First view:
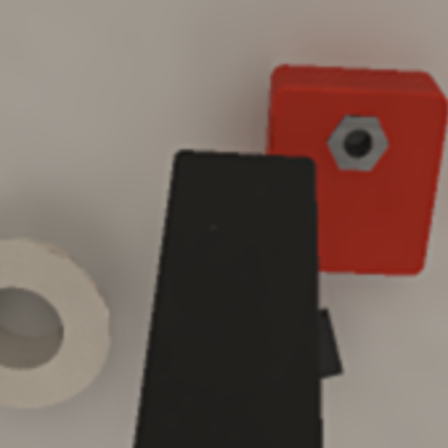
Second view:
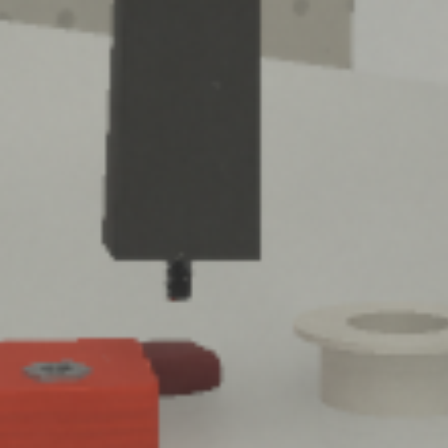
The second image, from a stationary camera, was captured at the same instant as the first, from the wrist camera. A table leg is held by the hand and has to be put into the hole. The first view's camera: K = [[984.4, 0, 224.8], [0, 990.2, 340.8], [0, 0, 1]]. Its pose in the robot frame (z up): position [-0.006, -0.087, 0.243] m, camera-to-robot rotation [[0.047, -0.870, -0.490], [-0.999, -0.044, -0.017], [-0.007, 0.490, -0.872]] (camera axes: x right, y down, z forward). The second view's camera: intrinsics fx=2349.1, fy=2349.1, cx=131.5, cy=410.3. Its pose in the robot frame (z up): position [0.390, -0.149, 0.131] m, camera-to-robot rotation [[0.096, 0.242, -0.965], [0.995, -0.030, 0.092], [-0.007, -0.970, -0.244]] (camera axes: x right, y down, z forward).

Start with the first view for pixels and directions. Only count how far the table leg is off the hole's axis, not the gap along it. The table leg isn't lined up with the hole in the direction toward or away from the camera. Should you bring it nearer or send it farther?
Nearer
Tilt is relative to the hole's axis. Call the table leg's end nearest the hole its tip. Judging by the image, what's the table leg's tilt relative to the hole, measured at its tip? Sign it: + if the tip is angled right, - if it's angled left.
2°
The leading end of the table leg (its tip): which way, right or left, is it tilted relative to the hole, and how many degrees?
Right, 2°
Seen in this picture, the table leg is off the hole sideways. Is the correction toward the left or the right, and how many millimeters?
Toward the right, 28.0 mm
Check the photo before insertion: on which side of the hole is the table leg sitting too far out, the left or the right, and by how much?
The left, 28.0 mm
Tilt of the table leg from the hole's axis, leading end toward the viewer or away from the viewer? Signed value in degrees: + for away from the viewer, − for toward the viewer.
-2
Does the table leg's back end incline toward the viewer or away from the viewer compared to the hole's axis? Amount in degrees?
Away, 2°
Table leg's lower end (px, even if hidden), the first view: (242, 200)
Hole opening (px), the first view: (358, 143)
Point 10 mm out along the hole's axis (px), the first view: (363, 158)
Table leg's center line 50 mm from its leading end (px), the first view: (236, 311)
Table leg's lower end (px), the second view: (178, 298)
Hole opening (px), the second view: (56, 368)
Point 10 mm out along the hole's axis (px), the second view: (55, 320)
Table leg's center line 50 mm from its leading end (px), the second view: (183, 56)
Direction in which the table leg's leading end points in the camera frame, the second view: [-0.02, 0.98, 0.20]
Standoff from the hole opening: 1.16 cm
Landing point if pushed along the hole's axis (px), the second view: (178, 353)
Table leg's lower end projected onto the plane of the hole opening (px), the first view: (242, 182)
